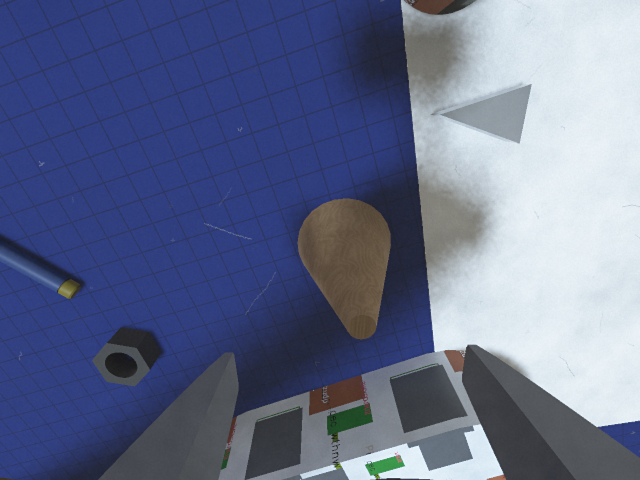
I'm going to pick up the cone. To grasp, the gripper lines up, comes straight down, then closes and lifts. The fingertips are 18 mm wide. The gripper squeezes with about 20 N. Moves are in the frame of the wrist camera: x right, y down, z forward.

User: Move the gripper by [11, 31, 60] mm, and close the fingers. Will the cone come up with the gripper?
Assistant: No.

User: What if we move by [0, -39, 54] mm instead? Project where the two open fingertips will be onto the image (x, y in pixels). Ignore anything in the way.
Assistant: [260, 260] and [422, 255]

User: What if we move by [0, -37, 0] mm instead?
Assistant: [236, 274] and [463, 266]

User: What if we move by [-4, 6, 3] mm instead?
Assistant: [227, 382] and [450, 375]

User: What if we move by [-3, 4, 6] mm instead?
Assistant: [232, 373] and [450, 366]

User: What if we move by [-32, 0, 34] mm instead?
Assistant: [188, 343] and [369, 337]

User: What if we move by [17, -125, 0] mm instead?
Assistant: [279, 49] and [507, 42]

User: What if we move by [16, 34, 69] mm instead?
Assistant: [291, 383] and [441, 378]
